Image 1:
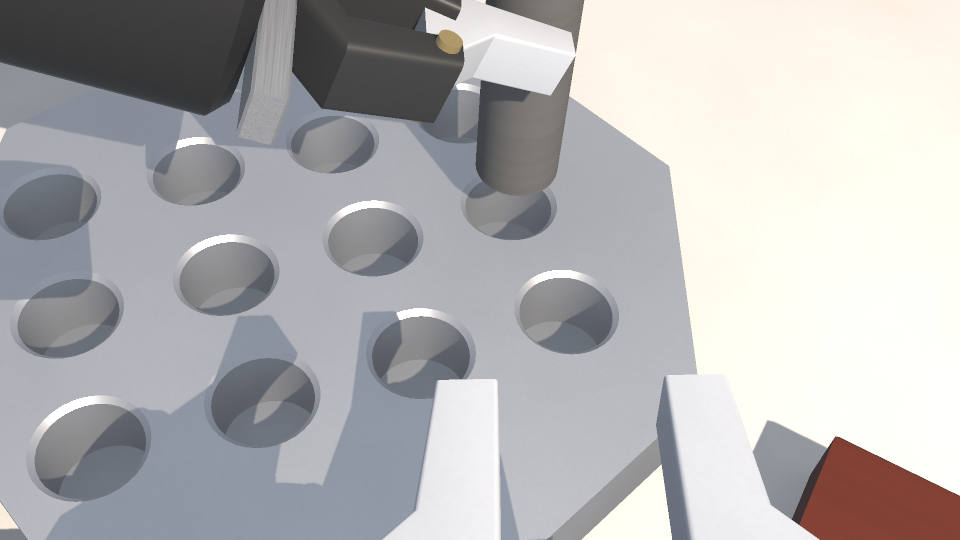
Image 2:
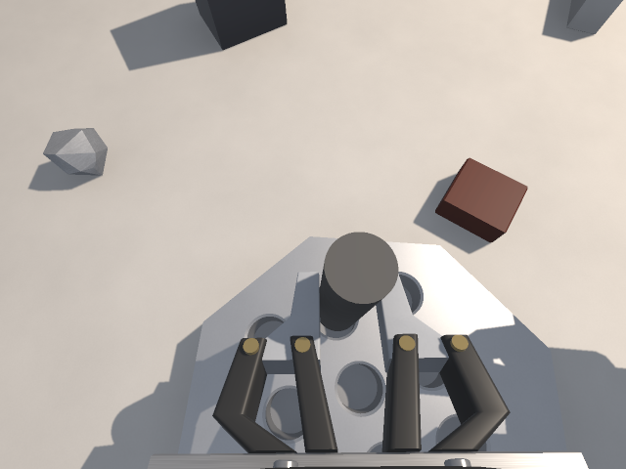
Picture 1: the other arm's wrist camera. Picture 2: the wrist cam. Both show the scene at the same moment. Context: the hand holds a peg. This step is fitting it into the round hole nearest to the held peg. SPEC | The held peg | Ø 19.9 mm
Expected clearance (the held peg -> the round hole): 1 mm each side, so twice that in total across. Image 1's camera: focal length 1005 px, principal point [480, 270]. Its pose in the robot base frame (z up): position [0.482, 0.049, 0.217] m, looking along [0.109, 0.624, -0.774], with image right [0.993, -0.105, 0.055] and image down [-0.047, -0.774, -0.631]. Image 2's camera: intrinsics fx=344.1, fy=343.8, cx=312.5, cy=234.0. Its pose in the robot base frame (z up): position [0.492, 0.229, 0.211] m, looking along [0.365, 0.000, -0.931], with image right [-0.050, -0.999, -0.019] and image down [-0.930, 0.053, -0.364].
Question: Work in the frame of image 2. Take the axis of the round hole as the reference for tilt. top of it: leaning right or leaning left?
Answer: right
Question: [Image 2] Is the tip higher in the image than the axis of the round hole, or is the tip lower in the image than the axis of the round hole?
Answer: higher
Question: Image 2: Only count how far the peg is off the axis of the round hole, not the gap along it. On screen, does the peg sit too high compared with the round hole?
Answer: Yes
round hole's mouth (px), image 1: [508, 203]
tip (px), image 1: [516, 165]
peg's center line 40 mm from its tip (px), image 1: [530, 34]
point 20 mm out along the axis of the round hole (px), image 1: [515, 146]
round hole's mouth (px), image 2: [335, 315]
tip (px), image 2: [337, 309]
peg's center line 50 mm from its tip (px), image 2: [349, 287]
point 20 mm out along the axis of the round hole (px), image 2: [337, 309]
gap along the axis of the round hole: 14.0 mm
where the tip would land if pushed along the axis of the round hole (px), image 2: [335, 314]
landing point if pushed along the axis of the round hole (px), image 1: [511, 204]
